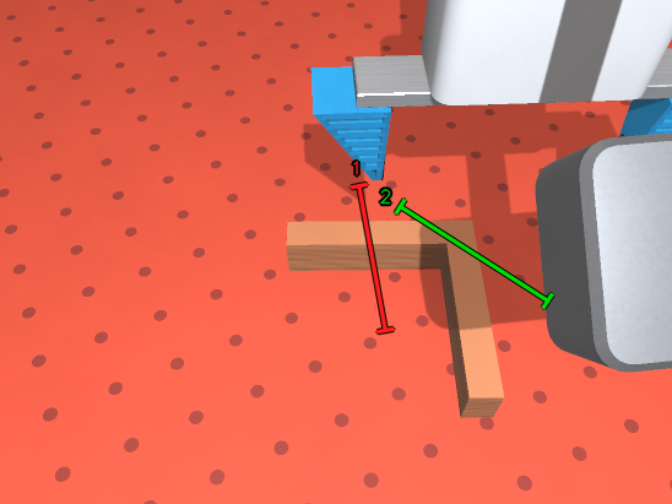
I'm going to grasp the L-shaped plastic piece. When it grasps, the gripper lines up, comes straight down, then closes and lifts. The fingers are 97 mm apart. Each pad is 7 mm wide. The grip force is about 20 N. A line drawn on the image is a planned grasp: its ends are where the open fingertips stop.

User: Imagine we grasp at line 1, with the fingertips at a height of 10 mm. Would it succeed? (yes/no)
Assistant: yes
